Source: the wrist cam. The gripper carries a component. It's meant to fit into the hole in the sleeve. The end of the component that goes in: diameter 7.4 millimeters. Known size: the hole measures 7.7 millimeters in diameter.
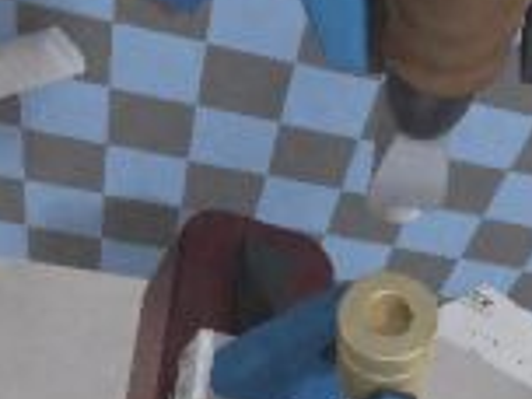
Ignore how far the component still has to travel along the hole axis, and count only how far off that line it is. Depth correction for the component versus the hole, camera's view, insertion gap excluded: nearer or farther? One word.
farther

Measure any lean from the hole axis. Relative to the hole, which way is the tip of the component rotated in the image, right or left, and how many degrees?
Left, 5.8 degrees

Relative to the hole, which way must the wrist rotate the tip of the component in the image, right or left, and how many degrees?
Right, 5.8 degrees

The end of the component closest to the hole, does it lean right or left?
It leans left.

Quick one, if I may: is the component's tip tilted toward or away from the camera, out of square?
Away

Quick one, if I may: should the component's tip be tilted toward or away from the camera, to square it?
Toward

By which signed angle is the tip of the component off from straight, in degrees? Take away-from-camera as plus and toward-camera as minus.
+4.8°
